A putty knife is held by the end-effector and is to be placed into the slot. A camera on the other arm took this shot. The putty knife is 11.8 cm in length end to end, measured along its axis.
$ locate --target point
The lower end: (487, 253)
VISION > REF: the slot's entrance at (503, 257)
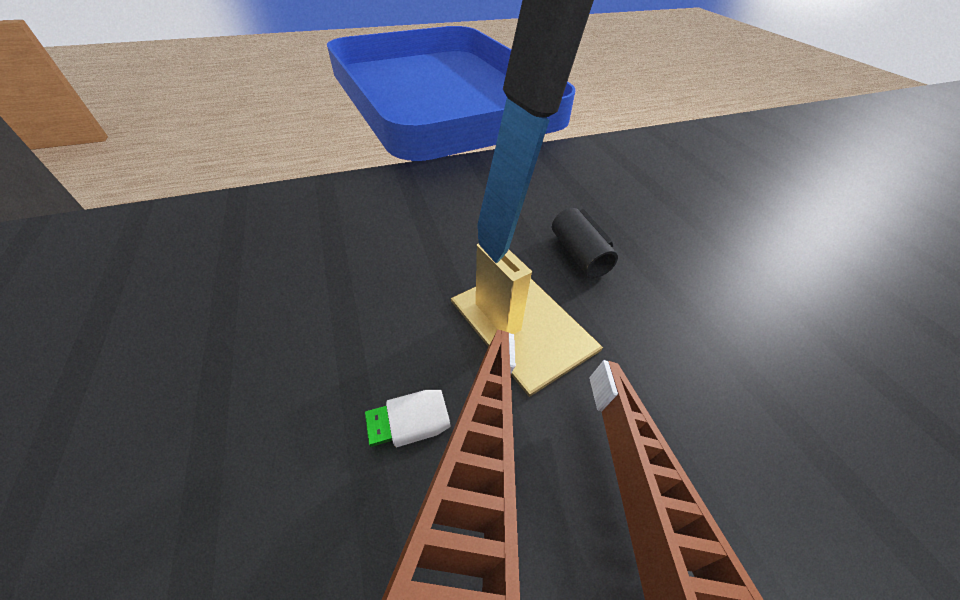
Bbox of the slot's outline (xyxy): [487, 243, 520, 272]
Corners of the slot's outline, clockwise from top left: (487, 246), (493, 243), (520, 270), (514, 272)
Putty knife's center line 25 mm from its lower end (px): (502, 198)
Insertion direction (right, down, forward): [-0.03, 0.66, 0.75]
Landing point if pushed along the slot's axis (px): (487, 267)
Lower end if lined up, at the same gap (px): (504, 243)
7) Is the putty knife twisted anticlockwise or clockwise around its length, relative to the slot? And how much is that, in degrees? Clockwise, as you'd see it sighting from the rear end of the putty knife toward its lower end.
Clockwise, 2°
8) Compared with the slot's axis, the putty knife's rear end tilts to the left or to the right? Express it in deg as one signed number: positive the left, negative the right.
-10
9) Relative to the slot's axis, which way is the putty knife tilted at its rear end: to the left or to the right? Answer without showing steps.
Right
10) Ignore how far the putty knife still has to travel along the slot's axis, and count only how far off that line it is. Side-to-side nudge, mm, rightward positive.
6.6 mm
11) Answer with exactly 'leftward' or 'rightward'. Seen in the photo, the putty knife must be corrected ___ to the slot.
rightward
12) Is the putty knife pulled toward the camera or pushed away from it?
pulled
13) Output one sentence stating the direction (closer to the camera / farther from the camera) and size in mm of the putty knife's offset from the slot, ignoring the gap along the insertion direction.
The putty knife is 6.6 mm closer to the camera.
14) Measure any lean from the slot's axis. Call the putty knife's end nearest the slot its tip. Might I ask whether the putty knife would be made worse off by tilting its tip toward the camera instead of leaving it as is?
Yes
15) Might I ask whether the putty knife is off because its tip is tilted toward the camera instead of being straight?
Yes
